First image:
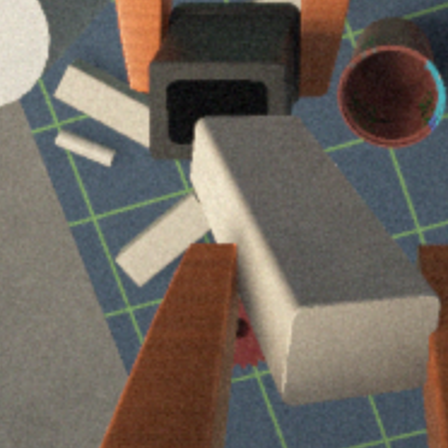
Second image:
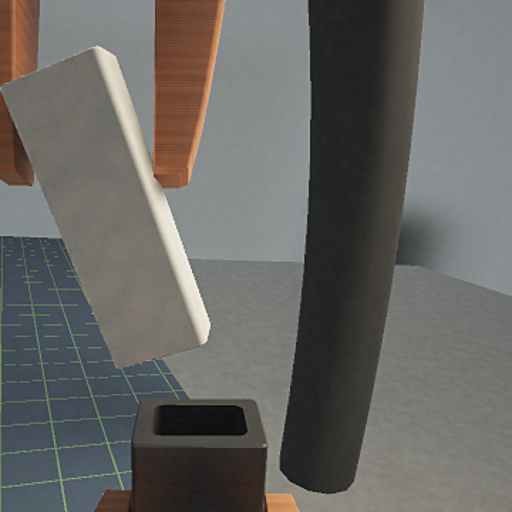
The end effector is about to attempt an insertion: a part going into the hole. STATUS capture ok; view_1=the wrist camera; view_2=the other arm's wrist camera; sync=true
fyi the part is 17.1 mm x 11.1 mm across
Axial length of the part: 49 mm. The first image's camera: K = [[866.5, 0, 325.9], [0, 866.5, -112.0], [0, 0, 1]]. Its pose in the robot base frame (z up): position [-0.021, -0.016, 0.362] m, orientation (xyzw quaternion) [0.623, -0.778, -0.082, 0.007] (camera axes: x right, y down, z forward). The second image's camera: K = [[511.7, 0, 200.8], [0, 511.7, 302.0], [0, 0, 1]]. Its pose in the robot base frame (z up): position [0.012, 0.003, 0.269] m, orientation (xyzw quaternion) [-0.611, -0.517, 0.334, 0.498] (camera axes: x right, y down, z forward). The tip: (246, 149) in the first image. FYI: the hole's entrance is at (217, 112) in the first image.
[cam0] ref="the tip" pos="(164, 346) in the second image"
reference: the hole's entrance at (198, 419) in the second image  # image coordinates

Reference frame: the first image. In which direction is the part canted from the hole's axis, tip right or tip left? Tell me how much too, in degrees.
19.3 deg left

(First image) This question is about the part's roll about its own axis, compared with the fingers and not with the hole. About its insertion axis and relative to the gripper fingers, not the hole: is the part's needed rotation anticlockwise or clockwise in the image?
anticlockwise

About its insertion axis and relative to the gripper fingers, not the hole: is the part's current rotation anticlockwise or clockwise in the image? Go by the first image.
clockwise

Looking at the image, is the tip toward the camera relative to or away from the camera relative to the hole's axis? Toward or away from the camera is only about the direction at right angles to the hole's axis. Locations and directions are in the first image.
Toward

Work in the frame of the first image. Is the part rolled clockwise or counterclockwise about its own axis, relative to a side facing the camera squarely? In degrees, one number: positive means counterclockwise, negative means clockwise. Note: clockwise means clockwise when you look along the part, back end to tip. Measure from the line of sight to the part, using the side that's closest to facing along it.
-34.0

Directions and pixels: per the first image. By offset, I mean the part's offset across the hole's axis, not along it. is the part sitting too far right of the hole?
yes

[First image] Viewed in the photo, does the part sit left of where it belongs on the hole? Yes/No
No

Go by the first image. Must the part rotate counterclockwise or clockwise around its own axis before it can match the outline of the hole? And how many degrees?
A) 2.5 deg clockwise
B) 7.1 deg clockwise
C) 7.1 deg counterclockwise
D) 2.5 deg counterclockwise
C

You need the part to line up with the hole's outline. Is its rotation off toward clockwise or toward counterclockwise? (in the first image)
It's off toward clockwise.
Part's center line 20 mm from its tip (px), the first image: (283, 213)
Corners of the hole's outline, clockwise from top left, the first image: (166, 79), (268, 80), (268, 144), (167, 144)
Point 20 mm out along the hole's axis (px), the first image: (200, 165)
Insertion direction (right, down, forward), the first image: [0.00, -0.15, 0.99]
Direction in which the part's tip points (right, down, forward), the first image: [-0.34, -0.15, 0.93]
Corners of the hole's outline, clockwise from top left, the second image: (154, 404), (242, 405), (248, 436), (149, 435)
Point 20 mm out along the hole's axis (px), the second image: (200, 319)
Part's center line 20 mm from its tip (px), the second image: (124, 242)
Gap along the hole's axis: 14.9 mm
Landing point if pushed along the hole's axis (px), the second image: (164, 419)
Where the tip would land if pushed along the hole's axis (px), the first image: (254, 111)

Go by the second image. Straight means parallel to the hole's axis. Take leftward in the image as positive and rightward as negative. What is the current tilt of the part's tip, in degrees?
-19.8°

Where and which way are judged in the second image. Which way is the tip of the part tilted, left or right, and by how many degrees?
Right, 19.8 degrees

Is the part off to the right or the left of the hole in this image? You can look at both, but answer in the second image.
The left
